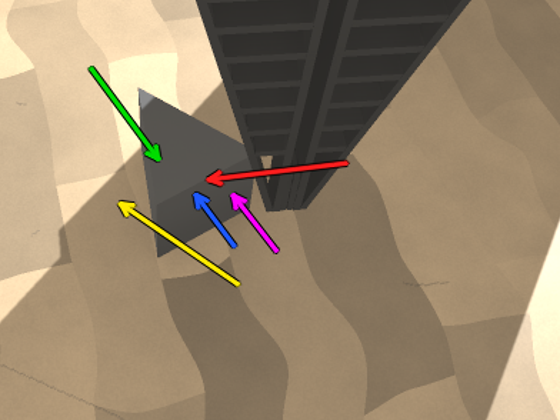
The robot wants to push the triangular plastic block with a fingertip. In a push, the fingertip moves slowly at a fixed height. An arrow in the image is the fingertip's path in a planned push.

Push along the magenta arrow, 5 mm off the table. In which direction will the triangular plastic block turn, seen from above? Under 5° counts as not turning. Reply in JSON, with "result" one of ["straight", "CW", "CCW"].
{"result": "CCW"}
